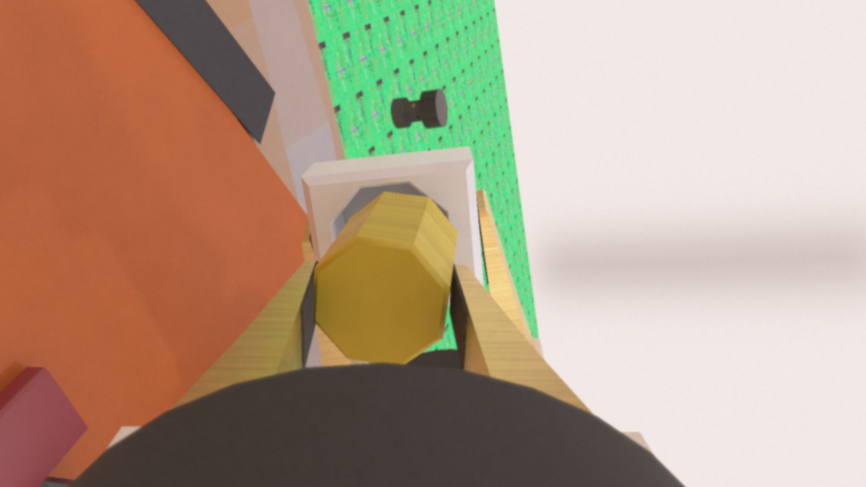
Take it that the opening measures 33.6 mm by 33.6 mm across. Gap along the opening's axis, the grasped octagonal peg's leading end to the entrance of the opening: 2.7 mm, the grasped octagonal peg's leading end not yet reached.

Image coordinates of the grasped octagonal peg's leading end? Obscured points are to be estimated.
[402, 244]

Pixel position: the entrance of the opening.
[391, 241]

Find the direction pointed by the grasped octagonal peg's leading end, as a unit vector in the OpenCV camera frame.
[0.13, -0.32, 0.94]

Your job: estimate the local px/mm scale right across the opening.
3.4

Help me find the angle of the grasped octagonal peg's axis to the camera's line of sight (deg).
20°

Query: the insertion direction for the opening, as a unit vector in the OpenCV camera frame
[0.06, -0.32, 0.95]

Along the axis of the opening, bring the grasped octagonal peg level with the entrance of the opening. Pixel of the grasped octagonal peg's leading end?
[402, 242]

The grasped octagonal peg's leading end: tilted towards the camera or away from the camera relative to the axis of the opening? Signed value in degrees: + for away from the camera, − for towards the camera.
-1

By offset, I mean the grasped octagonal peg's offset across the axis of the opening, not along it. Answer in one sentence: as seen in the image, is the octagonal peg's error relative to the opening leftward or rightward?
Its error is rightward.

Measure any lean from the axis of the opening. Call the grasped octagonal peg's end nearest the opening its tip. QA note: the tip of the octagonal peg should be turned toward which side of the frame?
Left

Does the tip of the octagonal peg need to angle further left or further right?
Further left
